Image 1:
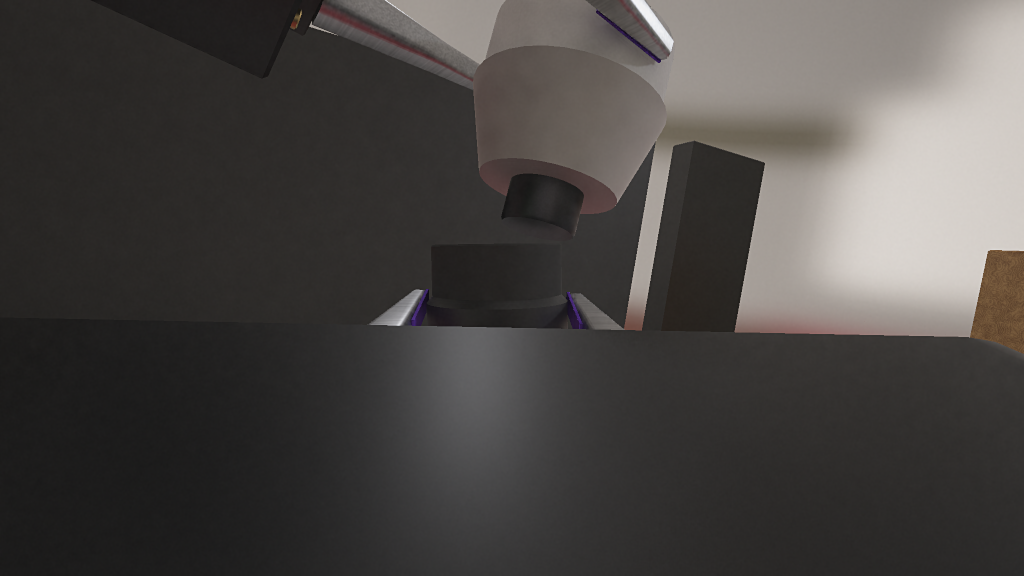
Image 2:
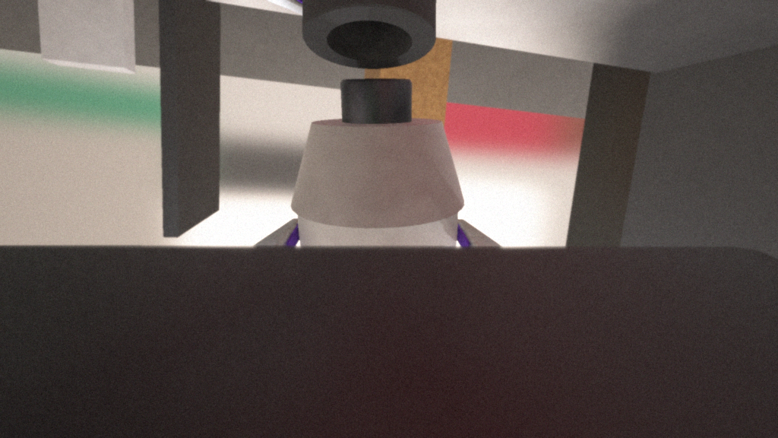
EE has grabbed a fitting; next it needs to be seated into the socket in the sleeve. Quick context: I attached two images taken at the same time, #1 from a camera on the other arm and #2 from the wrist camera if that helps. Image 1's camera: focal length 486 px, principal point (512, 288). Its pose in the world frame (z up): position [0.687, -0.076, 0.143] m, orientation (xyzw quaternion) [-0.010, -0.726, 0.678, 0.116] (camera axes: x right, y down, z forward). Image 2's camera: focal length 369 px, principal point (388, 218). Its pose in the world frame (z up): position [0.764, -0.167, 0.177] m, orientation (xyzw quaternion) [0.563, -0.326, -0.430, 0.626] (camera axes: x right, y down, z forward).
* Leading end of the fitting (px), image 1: (537, 229)
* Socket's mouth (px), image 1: (496, 244)
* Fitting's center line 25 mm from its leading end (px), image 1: (557, 146)
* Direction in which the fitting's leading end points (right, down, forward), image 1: [-0.24, 0.96, -0.11]
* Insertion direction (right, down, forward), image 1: [0.01, 1.00, 0.08]
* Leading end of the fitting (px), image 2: (376, 79)
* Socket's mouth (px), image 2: (369, 43)
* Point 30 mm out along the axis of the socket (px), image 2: (369, 159)
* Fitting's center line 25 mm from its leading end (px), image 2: (377, 163)
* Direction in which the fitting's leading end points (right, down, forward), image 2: [-0.01, -0.95, -0.32]
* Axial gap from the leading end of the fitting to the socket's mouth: 4.0 mm
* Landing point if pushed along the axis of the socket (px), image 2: (376, 66)
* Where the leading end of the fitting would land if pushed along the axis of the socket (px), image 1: (537, 243)

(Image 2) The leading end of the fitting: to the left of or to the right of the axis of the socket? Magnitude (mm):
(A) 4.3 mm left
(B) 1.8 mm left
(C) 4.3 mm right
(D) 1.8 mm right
D

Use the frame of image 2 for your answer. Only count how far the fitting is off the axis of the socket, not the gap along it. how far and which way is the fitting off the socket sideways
1.8 mm right

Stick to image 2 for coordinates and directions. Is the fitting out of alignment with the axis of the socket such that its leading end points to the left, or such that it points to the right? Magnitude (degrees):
Left, 1 degree

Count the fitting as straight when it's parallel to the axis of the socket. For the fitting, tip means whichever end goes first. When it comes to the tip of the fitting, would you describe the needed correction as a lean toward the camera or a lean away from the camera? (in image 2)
Away

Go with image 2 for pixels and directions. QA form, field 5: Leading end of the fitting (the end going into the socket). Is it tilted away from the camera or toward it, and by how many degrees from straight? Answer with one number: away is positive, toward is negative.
-18°

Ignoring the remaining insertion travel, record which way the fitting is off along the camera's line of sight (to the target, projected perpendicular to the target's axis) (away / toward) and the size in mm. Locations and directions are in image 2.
Away, 14.3 mm

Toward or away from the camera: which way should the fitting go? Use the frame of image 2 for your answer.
Toward the camera

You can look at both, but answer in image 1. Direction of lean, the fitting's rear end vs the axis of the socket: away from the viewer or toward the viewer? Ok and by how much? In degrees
Away, 12 degrees

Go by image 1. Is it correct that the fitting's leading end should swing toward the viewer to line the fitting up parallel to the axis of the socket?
No
